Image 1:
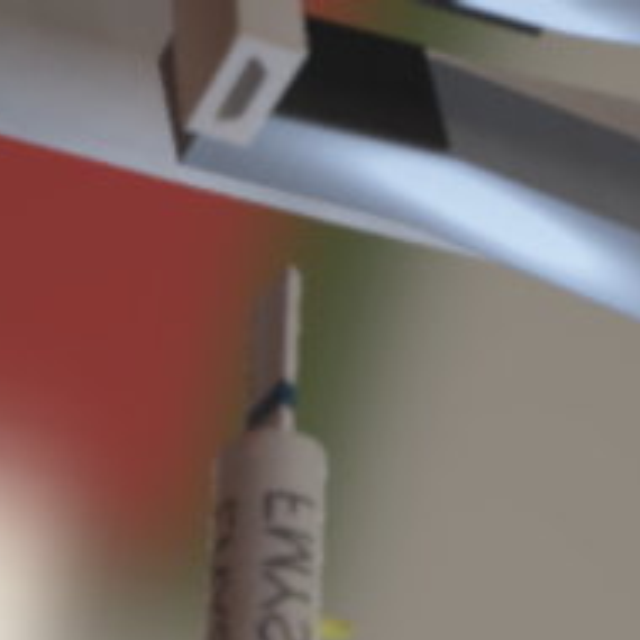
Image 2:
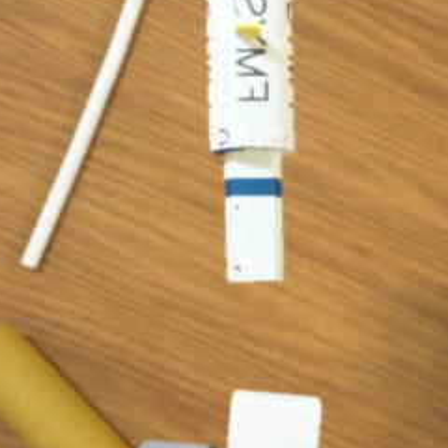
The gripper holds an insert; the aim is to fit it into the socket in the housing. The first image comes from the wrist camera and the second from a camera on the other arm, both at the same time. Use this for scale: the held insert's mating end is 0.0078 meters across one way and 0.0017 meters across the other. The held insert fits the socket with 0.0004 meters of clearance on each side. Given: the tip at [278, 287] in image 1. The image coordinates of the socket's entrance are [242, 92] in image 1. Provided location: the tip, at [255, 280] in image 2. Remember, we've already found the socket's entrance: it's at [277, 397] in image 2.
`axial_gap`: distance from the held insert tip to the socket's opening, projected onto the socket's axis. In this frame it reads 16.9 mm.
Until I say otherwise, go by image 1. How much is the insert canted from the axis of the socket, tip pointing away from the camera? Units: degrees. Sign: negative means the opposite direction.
-3

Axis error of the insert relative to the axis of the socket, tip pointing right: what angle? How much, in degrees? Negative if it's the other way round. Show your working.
Tip at [278, 287]
30 mm back along its center line: [262, 590]
If it were straight, that would be at [310, 580]
The difference has a component of 48.4 px left
At about 11.74 px/mm, that's 48.4 / 11.74 = 4.1 mm
Its rear end leans asin(4.1 / 30) = 8° that way, so its tip points right
=> 8

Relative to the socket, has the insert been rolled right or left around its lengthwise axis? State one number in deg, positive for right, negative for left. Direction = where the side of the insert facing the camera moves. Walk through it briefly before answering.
Across its tip, its midline runs from [269, 284] to [286, 290]
Matched to the socket, that would run from [269, 284] to [286, 290]
So it's rolled about 0°
=> 0

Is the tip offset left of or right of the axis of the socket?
Right

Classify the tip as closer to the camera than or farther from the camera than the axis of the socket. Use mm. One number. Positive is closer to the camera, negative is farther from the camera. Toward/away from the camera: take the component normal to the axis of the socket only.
-6.1

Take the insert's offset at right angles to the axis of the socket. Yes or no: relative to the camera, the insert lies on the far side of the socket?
Yes
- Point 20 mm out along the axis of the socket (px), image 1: [262, 273]
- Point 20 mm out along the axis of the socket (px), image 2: [290, 261]
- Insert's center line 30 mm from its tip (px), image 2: [250, 60]
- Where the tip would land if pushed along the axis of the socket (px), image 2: [245, 399]
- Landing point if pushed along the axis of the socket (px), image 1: [262, 139]
